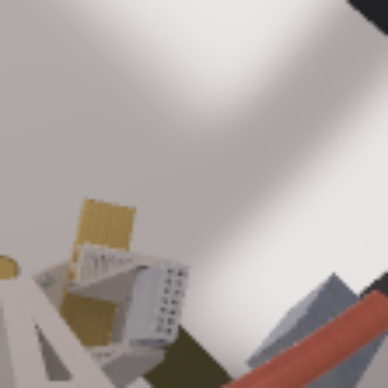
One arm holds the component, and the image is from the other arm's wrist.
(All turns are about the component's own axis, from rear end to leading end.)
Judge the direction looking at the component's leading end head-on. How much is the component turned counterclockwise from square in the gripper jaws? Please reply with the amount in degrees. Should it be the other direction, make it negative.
-1
